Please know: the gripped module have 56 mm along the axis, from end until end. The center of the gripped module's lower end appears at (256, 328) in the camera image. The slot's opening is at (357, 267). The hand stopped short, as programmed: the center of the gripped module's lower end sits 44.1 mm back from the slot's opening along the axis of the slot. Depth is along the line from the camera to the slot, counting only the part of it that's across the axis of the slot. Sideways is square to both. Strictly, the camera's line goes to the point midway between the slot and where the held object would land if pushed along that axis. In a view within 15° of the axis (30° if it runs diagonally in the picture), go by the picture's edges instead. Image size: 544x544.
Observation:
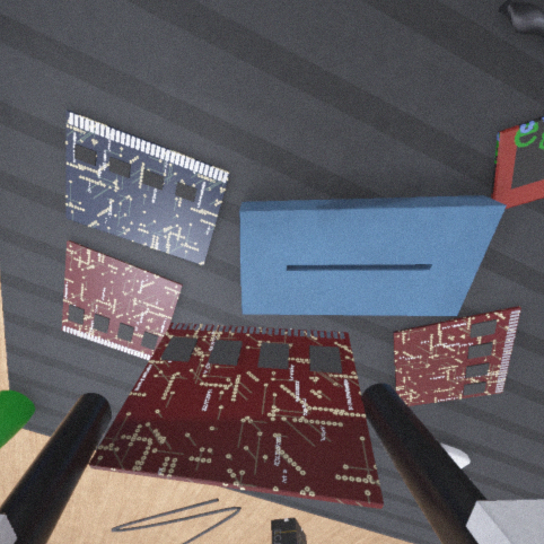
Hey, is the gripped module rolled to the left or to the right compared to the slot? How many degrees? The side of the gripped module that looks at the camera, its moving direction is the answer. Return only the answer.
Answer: 0.0°
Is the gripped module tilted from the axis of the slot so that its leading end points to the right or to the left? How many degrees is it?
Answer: Right, 4.2°
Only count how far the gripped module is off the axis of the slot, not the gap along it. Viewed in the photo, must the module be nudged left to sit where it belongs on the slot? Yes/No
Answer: No
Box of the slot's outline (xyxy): [286, 264, 432, 270]
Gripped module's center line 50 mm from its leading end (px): (230, 459)
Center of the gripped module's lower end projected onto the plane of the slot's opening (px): (258, 273)
